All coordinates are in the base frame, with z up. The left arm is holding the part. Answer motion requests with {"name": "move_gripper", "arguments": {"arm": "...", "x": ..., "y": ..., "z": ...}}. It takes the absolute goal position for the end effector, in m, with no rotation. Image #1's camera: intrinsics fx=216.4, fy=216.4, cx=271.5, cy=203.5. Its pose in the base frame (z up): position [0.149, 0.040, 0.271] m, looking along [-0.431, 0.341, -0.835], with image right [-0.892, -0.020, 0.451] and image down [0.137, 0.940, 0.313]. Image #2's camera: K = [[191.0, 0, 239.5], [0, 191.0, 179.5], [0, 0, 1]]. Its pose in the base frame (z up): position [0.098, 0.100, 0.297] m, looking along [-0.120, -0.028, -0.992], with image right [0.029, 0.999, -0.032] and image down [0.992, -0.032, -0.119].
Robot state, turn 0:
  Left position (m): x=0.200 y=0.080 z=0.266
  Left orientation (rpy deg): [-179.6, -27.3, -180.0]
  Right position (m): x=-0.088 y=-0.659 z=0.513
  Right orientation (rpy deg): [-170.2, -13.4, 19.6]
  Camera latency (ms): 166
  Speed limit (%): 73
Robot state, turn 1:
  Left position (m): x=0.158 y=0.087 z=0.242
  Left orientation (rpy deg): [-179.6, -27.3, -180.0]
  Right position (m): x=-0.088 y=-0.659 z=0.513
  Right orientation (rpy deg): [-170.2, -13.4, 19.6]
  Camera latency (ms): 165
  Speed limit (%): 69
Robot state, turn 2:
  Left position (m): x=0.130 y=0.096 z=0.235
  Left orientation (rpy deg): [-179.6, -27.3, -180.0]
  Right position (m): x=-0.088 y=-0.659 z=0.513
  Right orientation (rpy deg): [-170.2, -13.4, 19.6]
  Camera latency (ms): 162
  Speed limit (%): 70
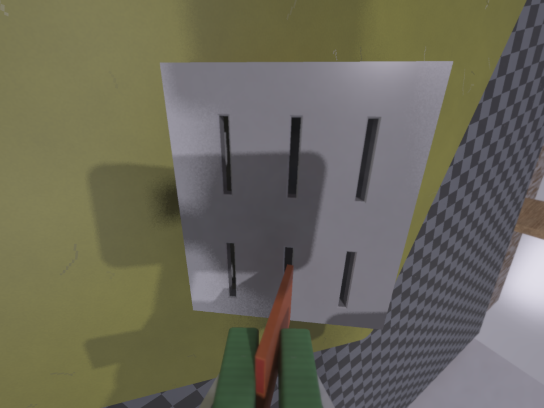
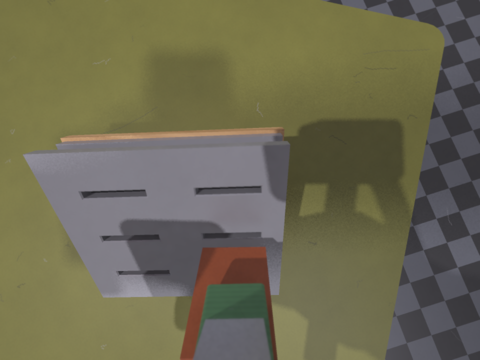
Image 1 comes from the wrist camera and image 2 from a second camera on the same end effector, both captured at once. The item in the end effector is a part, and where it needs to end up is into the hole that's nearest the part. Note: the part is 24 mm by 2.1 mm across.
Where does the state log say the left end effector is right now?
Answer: x=0.130 y=0.096 z=0.235

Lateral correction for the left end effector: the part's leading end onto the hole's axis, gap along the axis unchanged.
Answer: {"name": "move_gripper", "arguments": {"arm": "left", "x": 0.131, "y": 0.095, "z": 0.235}}

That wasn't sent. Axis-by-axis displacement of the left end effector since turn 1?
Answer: x=-0.028 y=0.009 z=-0.007

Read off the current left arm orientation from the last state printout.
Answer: [-179.6, -27.3, -180.0]
